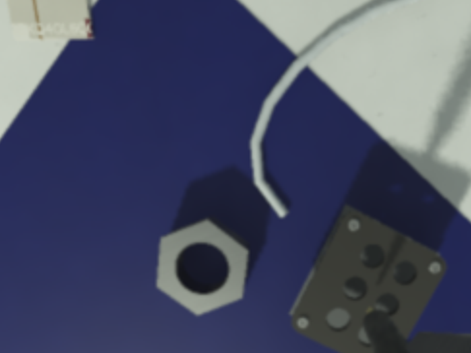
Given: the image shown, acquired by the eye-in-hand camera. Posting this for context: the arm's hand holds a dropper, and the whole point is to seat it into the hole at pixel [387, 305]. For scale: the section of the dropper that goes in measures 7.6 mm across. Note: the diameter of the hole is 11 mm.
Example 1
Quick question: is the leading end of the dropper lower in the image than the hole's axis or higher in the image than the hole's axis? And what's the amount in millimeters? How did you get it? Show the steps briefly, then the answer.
Tip at (369,308), hole at (387,305)
Gap along the axis ≈ 8.3 mm
Pushed straight in, it lands at (367,304)
Its miss has a component of 0.2 px toward the top of the picture
Scale that way ≈ 2.13 px/mm
Offset = 0.2 / 2.13 = 0.1 mm
Answer: higher, 0.1 mm
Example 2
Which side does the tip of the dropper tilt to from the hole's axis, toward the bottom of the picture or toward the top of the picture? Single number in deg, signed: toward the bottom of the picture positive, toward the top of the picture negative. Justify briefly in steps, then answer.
Tip at (369,308)
50 mm back along its center line: (385,338)
If it were straight, that would be at (382,342)
The difference has a component of 3.6 px toward the top of the picture
At about 2.81 px/mm, that's 3.6 / 2.81 = 1.3 mm
Its back end leans asin(1.3 / 50) = 1° that way, so its tip points toward the bottom of the picture
Answer: 1
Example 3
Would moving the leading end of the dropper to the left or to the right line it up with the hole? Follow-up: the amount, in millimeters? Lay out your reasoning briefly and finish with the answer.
Tip at (369,308), hole at (387,305)
Gap along the axis ≈ 8.3 mm
Pushed straight in, it lands at (367,304)
Its miss has a component of 19.4 px to the left
Scale that way ≈ 2.18 px/mm
Offset = 19.4 / 2.18 = 8.9 mm
Answer: right, 8.9 mm
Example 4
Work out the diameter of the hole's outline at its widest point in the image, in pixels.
24 px
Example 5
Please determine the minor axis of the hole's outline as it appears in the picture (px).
23 px
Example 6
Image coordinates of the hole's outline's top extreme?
(387,293)
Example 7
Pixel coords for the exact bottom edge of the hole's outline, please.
(387,316)
